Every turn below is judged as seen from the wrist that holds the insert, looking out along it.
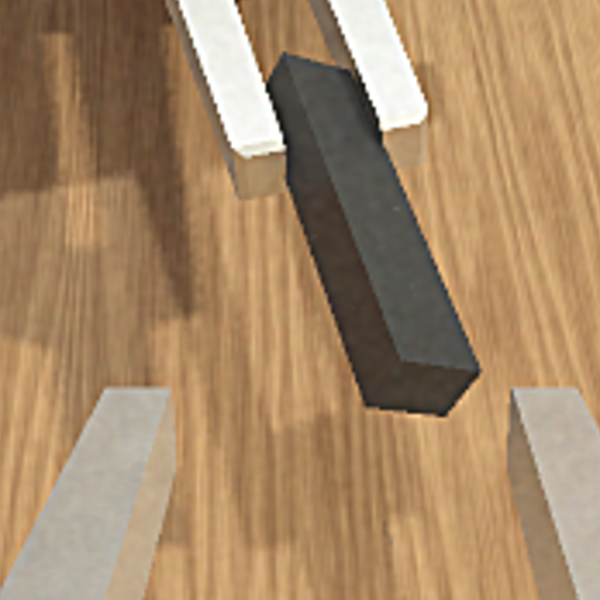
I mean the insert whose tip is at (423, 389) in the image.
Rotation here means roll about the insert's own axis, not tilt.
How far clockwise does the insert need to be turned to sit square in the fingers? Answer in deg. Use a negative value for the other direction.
+30
